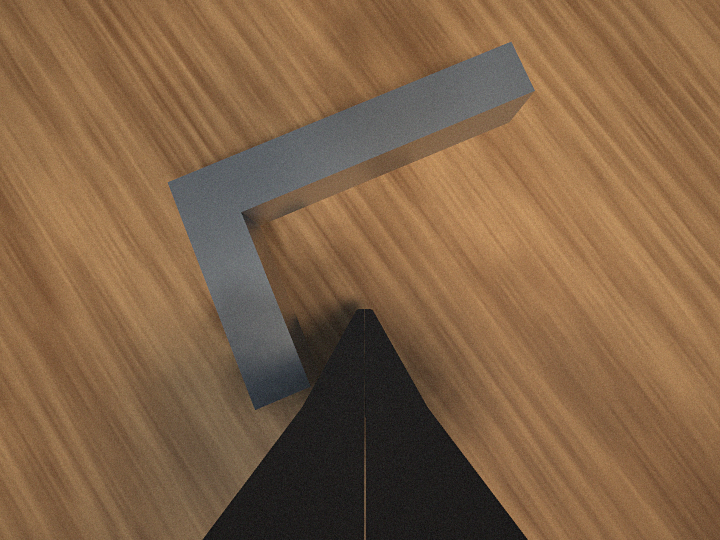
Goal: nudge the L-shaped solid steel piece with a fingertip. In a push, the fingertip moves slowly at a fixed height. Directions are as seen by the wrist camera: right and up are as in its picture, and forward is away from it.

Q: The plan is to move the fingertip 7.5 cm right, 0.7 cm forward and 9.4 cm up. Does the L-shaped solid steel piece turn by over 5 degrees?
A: No

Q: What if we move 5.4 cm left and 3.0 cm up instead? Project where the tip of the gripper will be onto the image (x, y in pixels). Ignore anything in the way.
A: (206, 225)

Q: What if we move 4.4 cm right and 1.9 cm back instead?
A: (515, 322)
